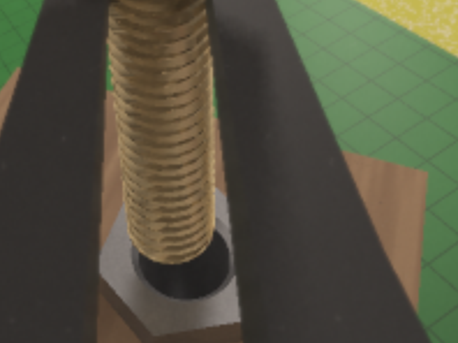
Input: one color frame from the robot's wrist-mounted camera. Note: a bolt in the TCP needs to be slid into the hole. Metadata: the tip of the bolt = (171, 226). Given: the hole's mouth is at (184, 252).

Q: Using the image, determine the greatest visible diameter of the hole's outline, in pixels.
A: 93 px

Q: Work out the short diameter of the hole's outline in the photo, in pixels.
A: 82 px

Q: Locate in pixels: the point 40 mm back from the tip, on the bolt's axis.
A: (161, 60)

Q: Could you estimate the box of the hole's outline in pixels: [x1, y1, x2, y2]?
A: [138, 213, 230, 295]

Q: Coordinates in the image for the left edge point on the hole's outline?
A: (138, 250)

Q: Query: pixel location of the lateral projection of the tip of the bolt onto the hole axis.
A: (184, 222)

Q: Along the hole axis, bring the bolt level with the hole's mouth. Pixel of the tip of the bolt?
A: (171, 256)

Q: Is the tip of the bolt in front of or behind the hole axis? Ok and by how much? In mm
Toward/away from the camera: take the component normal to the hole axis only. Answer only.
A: in front, 1.0 mm

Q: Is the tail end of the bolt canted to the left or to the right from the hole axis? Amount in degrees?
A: left, 2.0°

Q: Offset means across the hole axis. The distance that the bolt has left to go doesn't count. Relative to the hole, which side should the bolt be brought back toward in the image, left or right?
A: Right

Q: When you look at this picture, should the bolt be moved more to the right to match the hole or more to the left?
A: right
